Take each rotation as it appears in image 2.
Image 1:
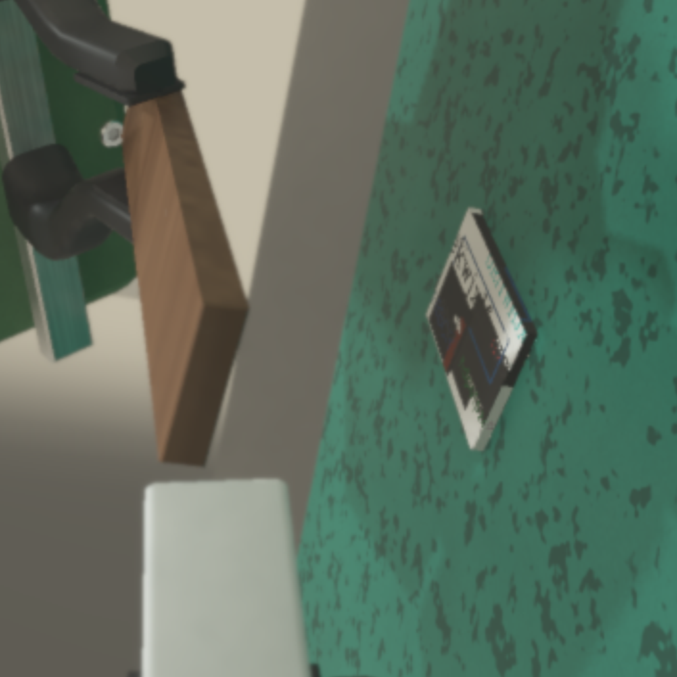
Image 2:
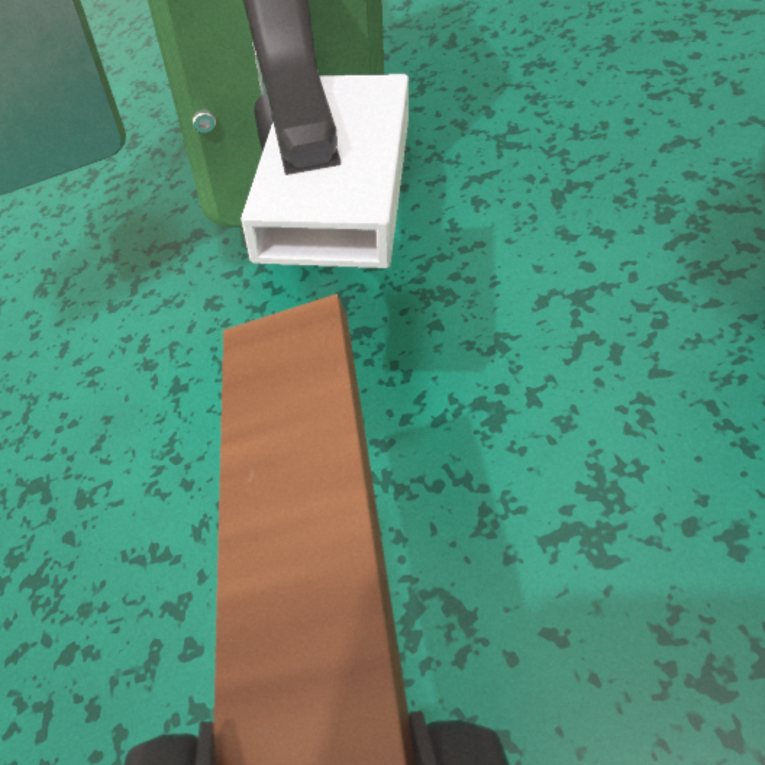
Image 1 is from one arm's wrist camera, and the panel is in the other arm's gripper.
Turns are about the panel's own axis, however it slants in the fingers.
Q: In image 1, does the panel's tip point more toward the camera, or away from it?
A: toward

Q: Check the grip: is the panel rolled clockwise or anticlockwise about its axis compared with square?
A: anticlockwise
